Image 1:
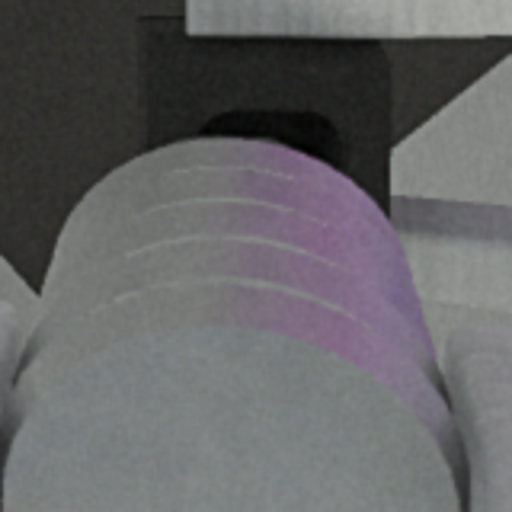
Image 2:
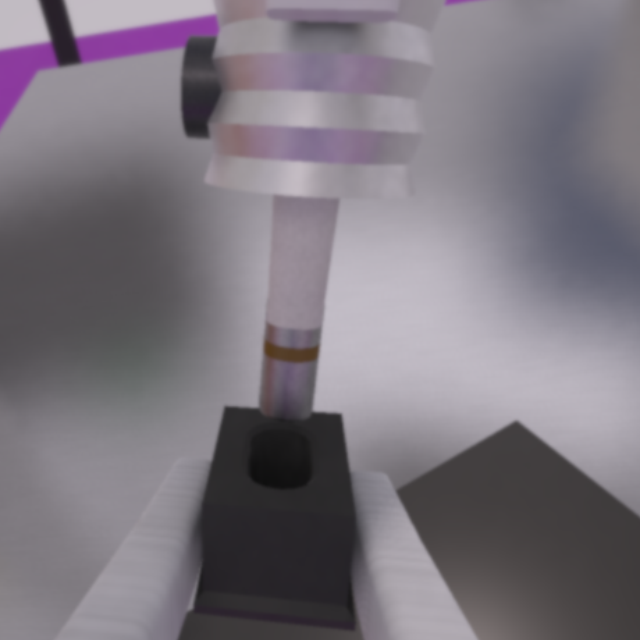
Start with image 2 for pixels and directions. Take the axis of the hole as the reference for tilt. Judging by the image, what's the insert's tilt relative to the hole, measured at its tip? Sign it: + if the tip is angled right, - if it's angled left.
-3°

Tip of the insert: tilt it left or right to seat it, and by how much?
Right by 3°

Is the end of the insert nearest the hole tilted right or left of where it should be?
left

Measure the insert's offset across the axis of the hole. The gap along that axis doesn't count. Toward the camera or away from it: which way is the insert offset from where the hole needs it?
Away

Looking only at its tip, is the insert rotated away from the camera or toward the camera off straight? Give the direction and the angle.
Toward the camera, 3°
